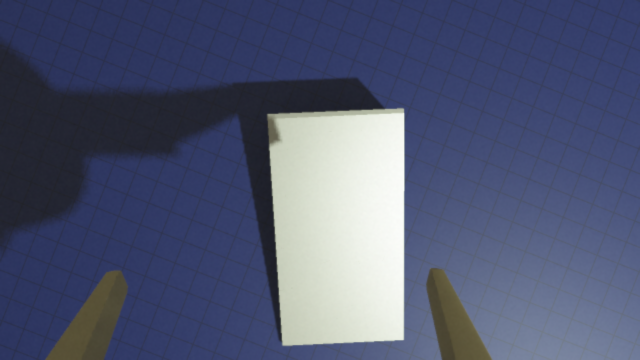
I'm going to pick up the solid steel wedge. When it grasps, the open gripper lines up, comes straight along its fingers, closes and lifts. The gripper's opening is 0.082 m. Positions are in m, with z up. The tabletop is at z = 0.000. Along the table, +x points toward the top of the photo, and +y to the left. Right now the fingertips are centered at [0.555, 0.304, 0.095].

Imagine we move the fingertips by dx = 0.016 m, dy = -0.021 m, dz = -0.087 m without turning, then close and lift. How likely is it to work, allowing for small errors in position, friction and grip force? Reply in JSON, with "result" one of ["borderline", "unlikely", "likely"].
{"result": "likely"}

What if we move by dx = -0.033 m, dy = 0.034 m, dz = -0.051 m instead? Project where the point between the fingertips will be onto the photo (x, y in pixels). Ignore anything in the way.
[197, 335]

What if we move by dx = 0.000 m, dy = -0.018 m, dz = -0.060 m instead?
[334, 245]
